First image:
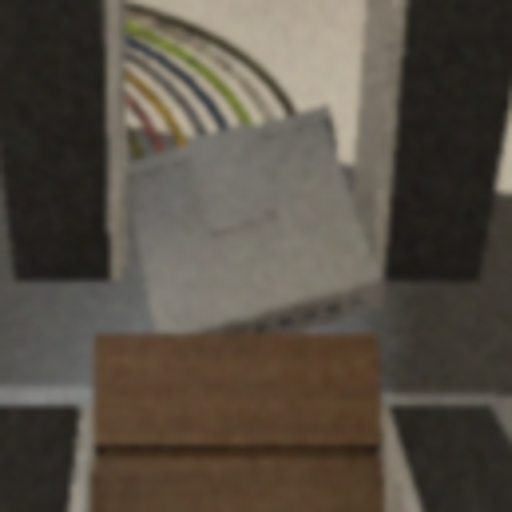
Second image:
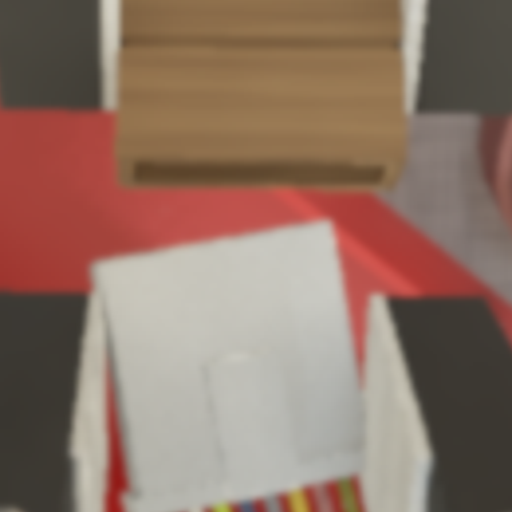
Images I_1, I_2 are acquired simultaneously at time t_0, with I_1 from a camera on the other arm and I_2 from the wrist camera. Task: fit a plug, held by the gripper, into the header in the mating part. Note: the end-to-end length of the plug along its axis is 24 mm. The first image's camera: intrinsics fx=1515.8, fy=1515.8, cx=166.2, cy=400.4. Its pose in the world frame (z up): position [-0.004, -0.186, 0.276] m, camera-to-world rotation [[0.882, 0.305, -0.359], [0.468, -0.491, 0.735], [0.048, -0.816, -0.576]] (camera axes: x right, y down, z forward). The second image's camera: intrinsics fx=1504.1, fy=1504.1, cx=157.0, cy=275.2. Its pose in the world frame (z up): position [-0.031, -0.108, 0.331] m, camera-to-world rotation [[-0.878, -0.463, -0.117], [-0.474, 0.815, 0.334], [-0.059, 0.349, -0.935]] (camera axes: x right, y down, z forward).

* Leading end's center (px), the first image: [273, 325]
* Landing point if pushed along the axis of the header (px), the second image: [210, 196]
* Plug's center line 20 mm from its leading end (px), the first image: [230, 181]
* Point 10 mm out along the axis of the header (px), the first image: [232, 251]
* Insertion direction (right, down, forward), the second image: [0.01, -0.96, 0.29]
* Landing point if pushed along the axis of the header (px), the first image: [274, 369]

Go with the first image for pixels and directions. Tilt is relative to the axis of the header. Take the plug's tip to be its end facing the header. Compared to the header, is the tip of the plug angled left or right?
Right.

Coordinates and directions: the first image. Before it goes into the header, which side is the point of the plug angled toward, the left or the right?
It's angled toward the right.

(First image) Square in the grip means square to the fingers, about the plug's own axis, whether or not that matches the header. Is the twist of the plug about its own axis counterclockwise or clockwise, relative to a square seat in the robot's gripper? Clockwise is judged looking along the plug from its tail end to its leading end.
Clockwise
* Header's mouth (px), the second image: [258, 173]
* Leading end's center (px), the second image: [210, 241]
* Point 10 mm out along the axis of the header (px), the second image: [259, 277]

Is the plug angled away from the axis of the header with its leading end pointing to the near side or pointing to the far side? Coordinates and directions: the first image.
Near side

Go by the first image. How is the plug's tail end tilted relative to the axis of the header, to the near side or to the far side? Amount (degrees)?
Far side, 17°
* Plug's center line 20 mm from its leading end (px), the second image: [247, 447]
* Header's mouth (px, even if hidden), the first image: [234, 348]
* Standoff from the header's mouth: 0.005 m

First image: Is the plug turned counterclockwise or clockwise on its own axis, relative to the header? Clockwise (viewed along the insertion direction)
Clockwise

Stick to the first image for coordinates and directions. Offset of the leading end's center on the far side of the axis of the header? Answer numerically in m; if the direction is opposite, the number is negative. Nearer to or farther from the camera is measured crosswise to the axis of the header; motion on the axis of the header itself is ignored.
0.007

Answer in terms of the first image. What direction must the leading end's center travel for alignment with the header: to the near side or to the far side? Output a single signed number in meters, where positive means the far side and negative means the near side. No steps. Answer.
-0.007
